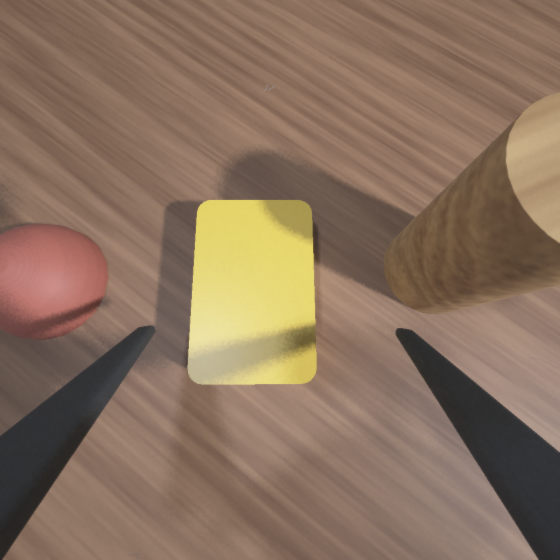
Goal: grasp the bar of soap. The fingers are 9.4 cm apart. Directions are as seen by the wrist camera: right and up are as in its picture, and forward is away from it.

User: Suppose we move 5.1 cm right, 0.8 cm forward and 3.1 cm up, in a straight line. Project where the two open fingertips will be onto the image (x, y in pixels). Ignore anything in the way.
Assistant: [286, 250] and [510, 253]

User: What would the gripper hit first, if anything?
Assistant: The cylinder

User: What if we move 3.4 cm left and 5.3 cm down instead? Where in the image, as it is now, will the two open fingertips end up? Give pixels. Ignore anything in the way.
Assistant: [66, 465] and [307, 466]

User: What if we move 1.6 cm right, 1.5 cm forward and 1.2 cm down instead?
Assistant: [205, 350] and [418, 352]
